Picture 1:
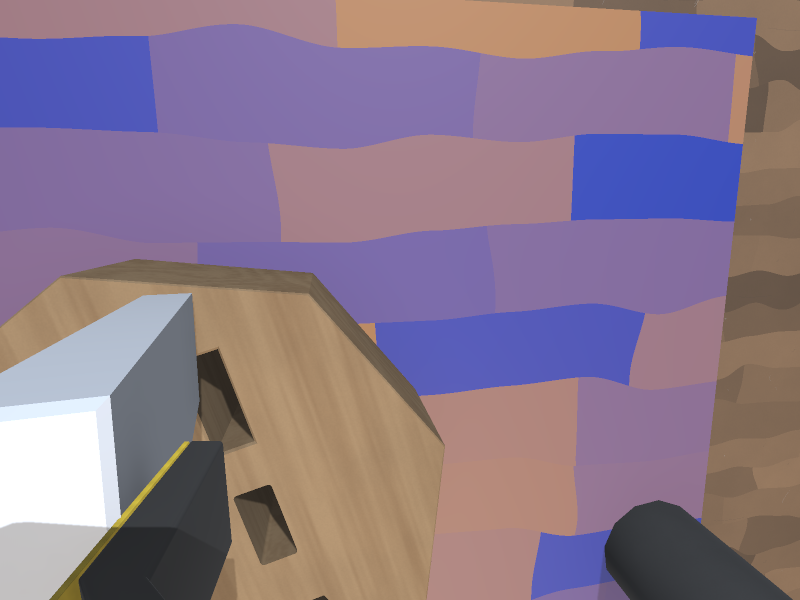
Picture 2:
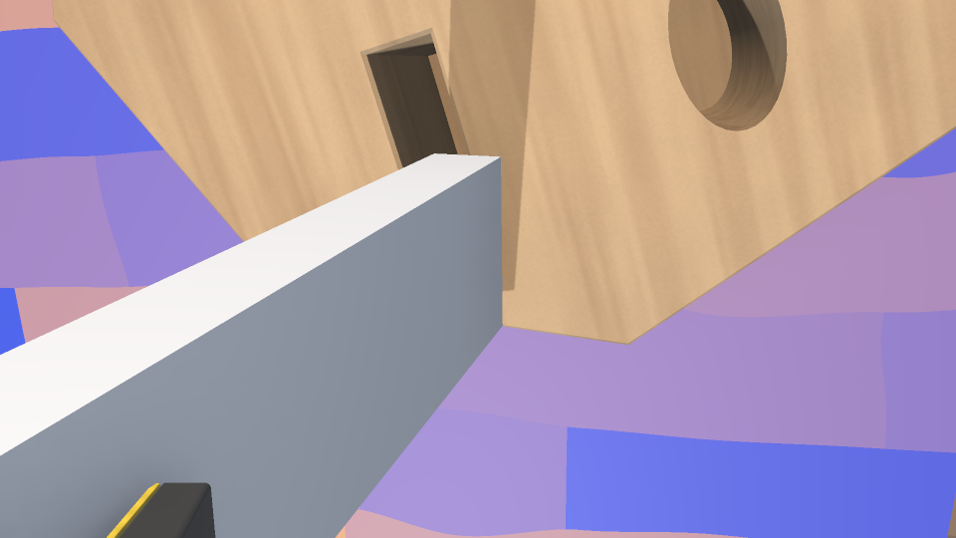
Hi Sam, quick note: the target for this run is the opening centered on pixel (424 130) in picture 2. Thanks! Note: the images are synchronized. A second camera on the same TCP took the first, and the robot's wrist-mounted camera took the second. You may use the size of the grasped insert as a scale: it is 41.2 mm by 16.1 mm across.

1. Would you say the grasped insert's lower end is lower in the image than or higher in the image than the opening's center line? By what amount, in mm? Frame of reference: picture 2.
Lower, 25 mm
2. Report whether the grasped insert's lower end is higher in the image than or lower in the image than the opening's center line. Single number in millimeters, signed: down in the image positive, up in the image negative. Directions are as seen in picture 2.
+25
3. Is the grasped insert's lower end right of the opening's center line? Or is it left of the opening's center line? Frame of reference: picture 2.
Right
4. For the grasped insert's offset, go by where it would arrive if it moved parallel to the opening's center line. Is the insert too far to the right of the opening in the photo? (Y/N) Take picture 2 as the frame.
Y
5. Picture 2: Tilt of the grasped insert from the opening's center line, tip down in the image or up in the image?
Up
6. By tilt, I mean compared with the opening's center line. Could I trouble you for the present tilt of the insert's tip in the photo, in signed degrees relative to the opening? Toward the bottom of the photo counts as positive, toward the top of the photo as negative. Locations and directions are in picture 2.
-4°
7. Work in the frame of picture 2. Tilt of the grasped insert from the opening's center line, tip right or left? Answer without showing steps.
Right
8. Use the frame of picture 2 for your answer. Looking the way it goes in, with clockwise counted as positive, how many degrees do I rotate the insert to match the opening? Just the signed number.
-17
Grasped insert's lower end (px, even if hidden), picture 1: (172, 349)
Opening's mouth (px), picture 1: (215, 403)
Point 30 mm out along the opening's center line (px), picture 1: (196, 437)
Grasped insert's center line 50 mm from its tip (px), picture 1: (153, 384)
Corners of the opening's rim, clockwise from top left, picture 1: (175, 363), (217, 349), (254, 442), (214, 455)
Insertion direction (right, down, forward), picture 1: [-0.15, -0.17, 0.97]
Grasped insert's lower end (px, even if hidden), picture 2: (471, 240)
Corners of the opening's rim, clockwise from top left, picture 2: (365, 54), (429, 33), (480, 204), (418, 220)
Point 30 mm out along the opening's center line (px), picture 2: (390, 144)
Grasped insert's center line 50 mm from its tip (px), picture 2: (372, 321)
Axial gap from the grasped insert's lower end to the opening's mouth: 7 mm
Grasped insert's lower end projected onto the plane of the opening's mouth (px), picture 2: (475, 233)
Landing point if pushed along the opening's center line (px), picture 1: (177, 344)
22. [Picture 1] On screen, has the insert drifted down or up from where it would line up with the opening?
Up
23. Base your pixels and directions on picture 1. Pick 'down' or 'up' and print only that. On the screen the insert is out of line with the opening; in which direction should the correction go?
down
